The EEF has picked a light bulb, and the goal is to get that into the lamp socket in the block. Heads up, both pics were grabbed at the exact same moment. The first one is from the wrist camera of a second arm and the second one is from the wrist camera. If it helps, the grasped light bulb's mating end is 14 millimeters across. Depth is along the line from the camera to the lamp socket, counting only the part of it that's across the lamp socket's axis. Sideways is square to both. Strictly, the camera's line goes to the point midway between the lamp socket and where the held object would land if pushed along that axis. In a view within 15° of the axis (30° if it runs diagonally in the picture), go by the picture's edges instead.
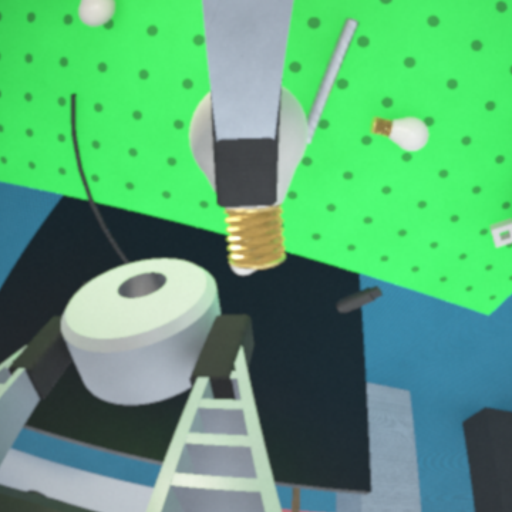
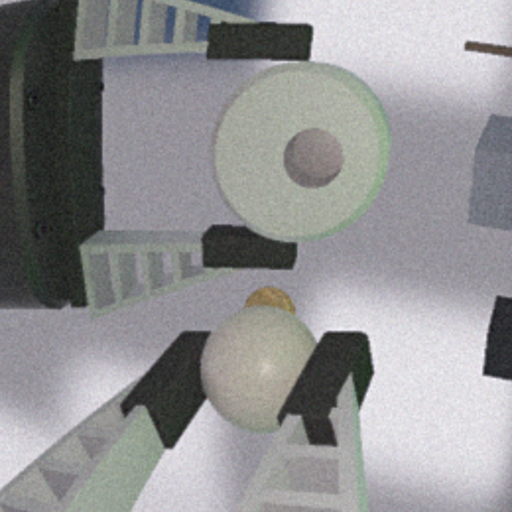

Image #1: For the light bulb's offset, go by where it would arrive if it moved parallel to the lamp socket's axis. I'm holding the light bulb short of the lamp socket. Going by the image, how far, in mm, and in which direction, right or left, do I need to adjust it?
31.5 mm, left
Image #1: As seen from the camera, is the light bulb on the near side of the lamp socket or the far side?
near
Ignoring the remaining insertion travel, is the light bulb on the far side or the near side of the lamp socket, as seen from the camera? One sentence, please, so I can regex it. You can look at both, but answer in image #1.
It is on the near side.
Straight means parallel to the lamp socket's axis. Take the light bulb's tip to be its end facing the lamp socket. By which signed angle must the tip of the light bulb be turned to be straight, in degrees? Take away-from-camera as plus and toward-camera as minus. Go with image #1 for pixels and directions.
+8.4°
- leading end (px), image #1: (257, 260)
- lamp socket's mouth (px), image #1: (141, 284)
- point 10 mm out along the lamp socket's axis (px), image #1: (134, 253)
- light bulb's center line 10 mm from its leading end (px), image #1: (254, 220)
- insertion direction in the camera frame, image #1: [-0.01, 0.81, 0.58]
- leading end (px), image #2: (269, 310)
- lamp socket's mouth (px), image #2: (313, 158)
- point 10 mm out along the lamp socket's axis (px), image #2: (306, 165)
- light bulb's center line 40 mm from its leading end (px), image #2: (259, 395)
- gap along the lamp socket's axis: 10.9 mm
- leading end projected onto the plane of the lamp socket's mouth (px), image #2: (277, 293)
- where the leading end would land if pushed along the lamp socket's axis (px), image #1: (261, 299)
